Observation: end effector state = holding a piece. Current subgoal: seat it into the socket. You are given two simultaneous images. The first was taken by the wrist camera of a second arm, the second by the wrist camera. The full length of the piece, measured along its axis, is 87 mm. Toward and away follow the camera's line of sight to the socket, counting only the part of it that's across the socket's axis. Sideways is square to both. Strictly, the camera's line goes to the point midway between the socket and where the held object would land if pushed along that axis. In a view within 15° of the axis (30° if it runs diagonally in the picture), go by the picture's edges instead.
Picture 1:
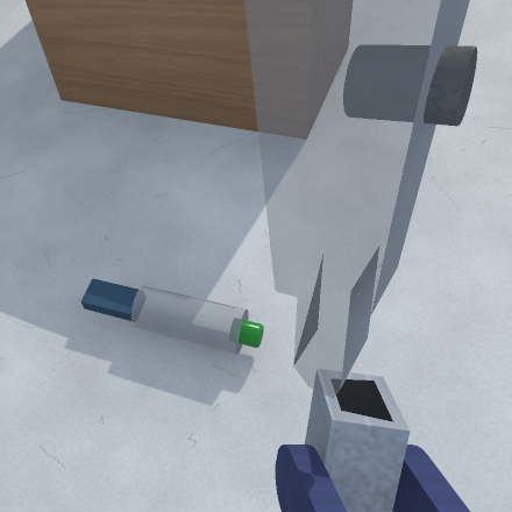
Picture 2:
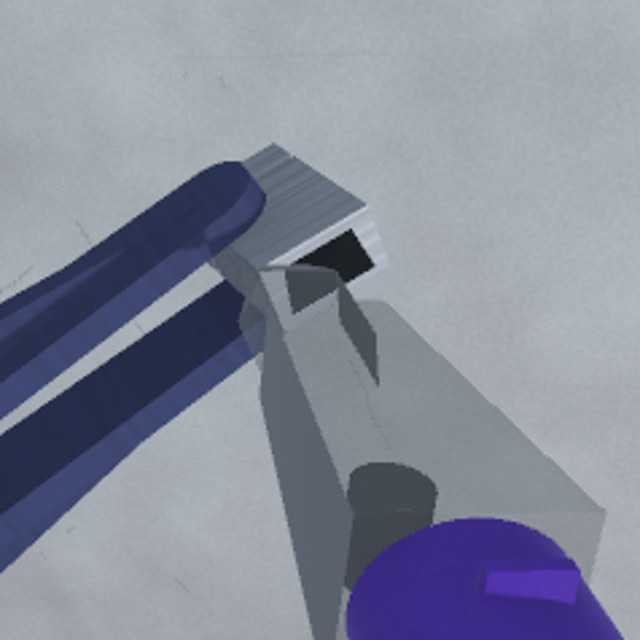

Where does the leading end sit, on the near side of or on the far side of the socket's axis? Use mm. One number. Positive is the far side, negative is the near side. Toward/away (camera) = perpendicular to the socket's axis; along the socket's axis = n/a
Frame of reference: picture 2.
-9
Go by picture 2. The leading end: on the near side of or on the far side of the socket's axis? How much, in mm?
9 mm to the near side
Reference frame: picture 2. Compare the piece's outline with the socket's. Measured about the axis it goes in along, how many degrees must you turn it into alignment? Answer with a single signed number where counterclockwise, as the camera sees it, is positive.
+26 degrees
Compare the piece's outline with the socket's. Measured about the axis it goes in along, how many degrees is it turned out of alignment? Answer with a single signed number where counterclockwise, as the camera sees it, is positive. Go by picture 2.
-26 degrees
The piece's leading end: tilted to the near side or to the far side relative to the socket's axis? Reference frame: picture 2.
far side
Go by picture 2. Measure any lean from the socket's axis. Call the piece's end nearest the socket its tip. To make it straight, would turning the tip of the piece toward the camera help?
Yes
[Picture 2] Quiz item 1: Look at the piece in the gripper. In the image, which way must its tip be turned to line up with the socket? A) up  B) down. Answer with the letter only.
B
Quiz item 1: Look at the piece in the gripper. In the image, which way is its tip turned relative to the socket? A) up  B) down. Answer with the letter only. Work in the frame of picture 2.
A
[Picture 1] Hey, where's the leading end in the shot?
(327, 379)
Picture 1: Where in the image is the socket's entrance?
(359, 396)
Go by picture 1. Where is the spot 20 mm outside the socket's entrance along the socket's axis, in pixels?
(380, 282)
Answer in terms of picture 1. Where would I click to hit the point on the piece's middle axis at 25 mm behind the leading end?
(340, 235)
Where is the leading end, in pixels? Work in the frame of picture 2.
(282, 279)
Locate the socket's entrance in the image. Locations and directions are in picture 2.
(325, 269)
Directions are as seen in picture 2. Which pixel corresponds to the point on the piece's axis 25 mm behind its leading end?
(336, 379)
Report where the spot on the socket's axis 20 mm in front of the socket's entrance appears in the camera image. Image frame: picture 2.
(413, 337)
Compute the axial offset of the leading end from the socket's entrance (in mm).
6
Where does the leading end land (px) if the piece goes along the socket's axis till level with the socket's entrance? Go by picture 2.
(257, 258)
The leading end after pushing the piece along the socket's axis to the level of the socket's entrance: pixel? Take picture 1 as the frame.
(321, 416)
